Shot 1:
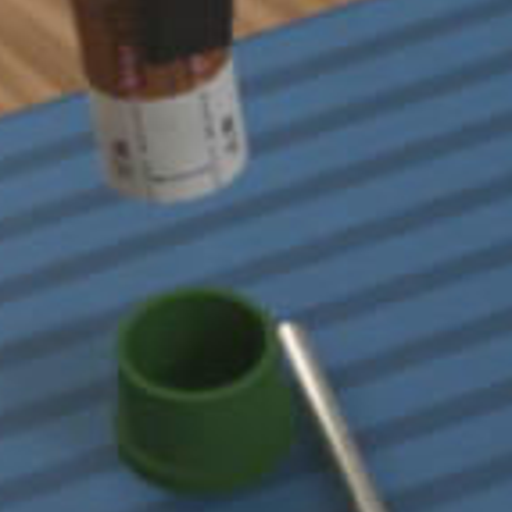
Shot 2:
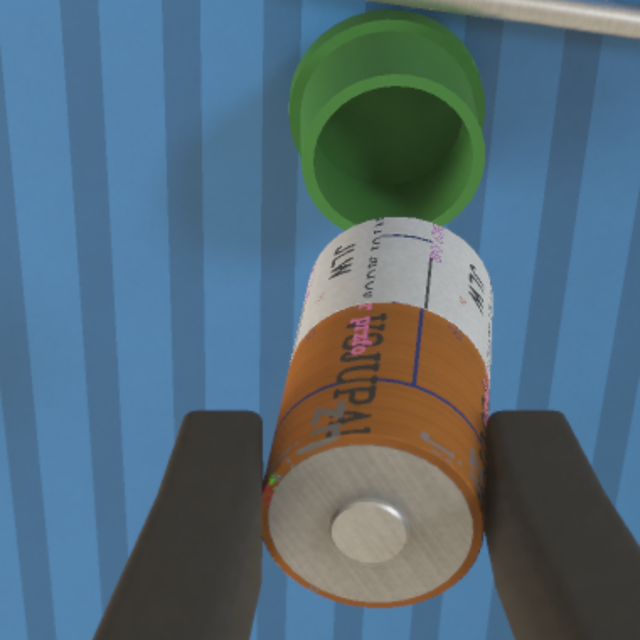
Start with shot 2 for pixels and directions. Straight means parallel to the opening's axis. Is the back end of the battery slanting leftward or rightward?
It slants leftward.
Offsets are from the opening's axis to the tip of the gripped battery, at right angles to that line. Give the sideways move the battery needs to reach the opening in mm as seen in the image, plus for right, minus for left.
+1.6 mm
